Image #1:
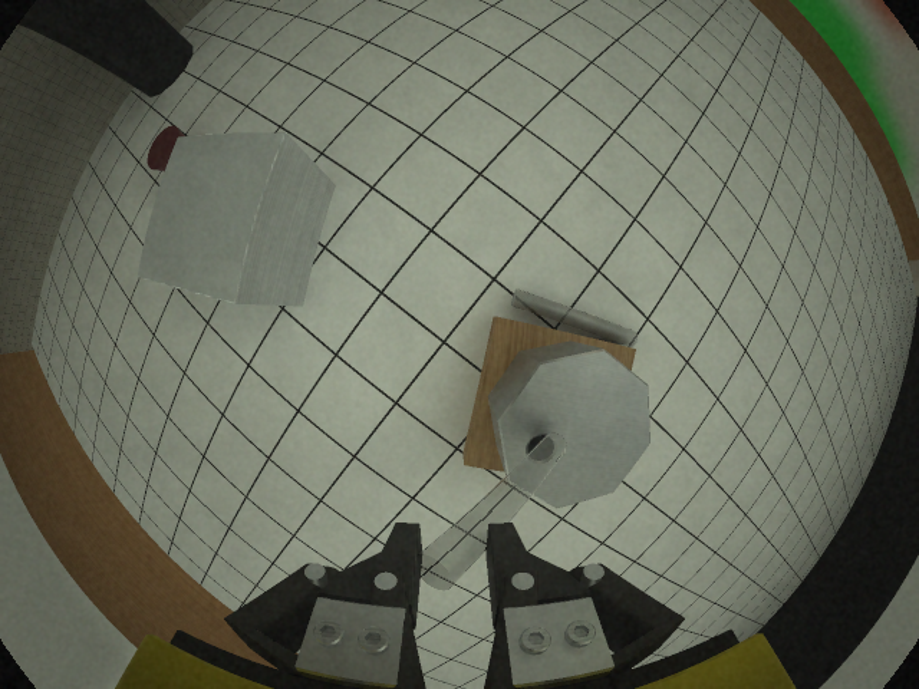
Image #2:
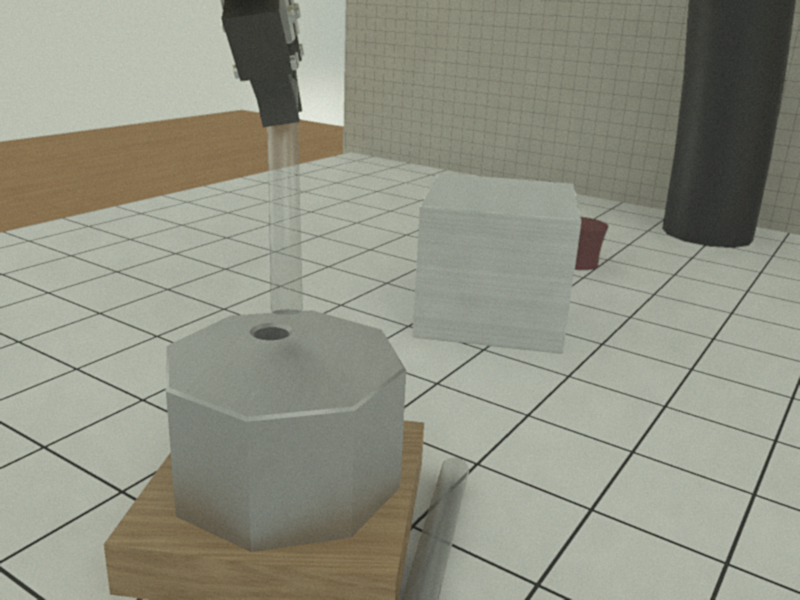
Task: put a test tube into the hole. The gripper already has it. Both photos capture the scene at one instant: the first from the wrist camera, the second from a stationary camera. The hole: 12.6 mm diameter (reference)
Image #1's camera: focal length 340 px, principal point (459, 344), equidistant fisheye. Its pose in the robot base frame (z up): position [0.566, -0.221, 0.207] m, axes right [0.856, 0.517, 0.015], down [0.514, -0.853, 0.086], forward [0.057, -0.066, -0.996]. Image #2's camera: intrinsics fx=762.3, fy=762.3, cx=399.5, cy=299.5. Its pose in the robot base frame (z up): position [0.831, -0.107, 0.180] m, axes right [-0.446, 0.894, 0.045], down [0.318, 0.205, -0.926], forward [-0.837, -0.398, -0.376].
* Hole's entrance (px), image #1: (541, 448)
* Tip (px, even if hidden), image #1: (555, 444)
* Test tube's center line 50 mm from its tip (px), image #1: (503, 502)
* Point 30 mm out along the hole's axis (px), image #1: (560, 478)
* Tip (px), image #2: (286, 312)
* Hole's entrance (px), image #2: (271, 331)
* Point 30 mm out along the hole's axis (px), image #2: (269, 250)
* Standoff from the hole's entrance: 9 mm
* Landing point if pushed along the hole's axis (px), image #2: (287, 335)
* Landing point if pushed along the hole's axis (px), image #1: (549, 436)

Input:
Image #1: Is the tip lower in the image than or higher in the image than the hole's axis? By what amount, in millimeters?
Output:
Higher, 6 mm

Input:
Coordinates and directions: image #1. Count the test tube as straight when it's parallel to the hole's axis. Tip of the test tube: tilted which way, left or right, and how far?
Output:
34° to the right

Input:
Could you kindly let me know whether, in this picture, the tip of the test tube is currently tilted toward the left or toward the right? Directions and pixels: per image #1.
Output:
The tip is tilted toward the right.

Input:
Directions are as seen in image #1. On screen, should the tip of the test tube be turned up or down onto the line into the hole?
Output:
down

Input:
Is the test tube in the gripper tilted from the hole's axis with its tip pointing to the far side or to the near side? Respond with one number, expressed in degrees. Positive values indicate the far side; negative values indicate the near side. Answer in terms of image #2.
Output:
-34

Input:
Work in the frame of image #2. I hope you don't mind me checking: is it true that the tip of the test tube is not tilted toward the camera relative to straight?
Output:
No

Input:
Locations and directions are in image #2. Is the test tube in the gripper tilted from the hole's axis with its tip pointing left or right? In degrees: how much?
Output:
0 deg

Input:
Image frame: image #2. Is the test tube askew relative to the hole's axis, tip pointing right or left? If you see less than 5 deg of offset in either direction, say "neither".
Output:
neither
